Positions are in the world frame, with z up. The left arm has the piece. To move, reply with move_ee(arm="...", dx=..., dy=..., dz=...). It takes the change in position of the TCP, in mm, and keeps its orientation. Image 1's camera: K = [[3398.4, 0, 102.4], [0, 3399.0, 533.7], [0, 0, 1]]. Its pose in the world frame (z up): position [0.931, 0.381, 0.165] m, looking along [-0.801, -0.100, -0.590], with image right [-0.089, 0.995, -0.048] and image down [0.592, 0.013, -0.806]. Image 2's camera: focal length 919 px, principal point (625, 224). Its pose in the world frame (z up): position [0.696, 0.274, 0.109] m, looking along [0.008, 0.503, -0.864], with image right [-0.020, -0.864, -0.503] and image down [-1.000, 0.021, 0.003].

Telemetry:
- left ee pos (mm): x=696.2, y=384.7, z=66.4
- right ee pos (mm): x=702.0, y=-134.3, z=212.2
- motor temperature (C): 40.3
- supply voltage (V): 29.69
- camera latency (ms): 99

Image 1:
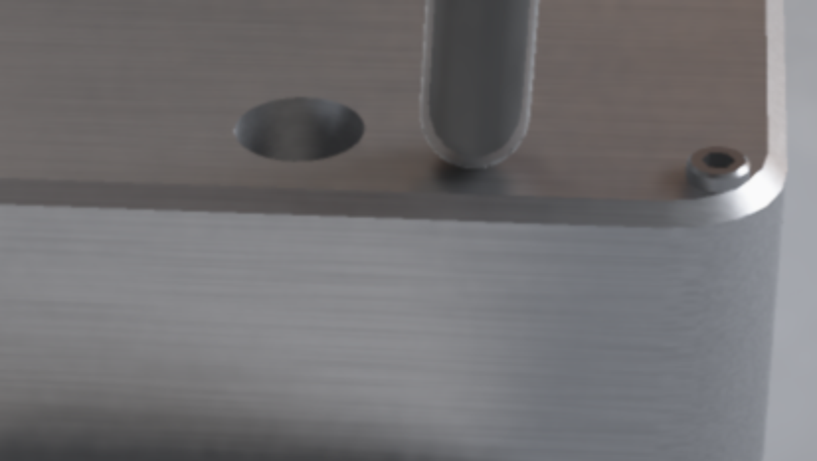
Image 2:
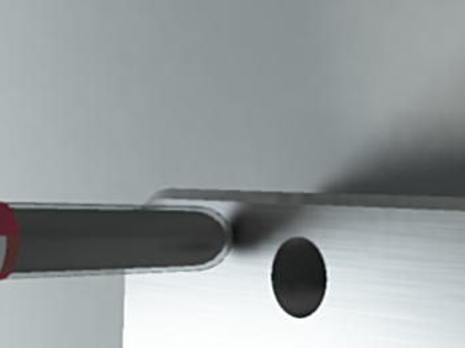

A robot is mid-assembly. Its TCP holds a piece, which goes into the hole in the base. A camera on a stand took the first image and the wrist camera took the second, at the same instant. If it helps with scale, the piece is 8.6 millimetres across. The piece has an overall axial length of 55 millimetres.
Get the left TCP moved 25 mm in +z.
move_ee(arm="left", dx=0.0, dy=0.0, dz=25.0)
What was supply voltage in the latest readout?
29.69 V
